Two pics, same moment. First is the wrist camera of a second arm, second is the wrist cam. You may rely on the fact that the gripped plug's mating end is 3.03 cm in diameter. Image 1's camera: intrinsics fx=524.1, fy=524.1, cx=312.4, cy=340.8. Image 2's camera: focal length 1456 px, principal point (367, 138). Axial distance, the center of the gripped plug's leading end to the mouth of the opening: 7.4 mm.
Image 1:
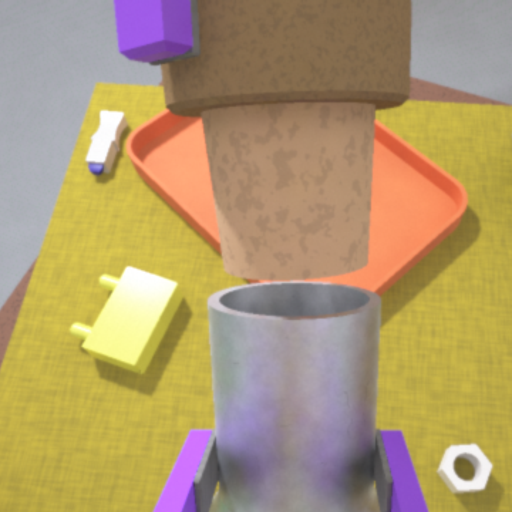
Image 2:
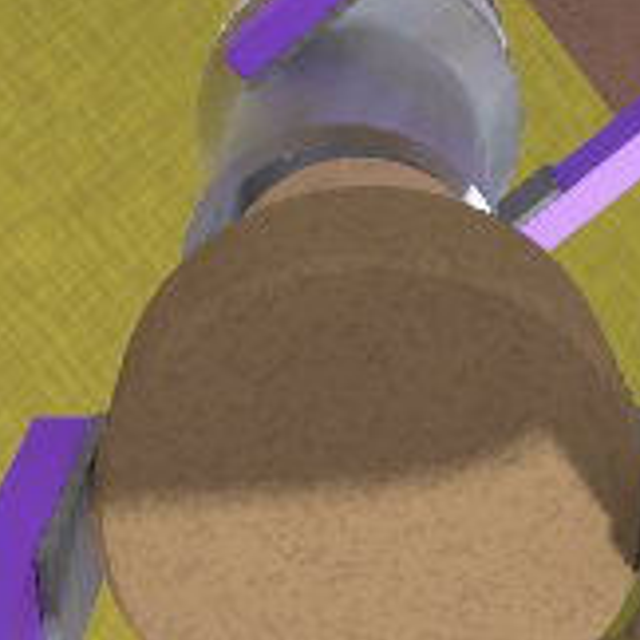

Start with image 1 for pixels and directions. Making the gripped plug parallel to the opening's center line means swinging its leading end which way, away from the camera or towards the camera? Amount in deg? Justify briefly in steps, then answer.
If it were straight, the gripped plug would be seen about 81° from end-on
It's seen about 78° from end-on
Its tail end leans 81 - 78 = 3° towards the camera, so its leading end points away from the camera
Answer: Towards, 3°
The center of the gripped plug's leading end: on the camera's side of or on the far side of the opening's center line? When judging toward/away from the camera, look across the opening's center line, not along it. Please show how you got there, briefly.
Image 1: leading end at (296, 263), opening at (294, 297)
Image 2: leading end at (357, 286), opening at (342, 278)
Let g be the gap along the axis, d the offset away from image 1's camera, and s the offset to the right in image 1
s ≈ 0.4 mm
In image 1 it looks 6.6 mm out along the axis: 0.98 g + 0.22 d = 6.6
In image 2 it looks 1.6 mm across the axis (right is positive): -0.65 d - 0.76 s = 1.6
Solving: g = 7.4 mm, d = -2.9 mm
Answer: Camera's side
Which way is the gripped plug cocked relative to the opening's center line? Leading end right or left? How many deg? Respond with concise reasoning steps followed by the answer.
Leading end at (296, 263)
30 mm back along its center line: (287, 95)
If it were straight, that would be at (294, 96)
The difference has a component of 6.9 px left
At about 5.63 px/mm, that's 6.9 / 5.63 = 1.2 mm
Its tail end leans asin(1.2 / 30) = 2° that way, so its leading end points right
Answer: Right, 2°
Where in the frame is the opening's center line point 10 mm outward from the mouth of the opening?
(294, 248)
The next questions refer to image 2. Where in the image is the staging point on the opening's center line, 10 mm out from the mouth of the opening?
(338, 317)
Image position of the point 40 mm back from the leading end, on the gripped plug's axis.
(373, 494)
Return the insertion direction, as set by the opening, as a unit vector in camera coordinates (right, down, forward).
[0.03, -0.30, 0.95]
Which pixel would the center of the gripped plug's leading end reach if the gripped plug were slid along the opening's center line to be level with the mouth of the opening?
(360, 259)
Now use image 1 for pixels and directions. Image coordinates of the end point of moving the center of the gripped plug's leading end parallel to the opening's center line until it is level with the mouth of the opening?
(296, 300)
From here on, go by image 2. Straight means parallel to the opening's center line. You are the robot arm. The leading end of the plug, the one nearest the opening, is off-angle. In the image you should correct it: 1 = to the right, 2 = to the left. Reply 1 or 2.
1
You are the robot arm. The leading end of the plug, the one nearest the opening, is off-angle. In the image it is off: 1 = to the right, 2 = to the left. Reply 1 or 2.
2
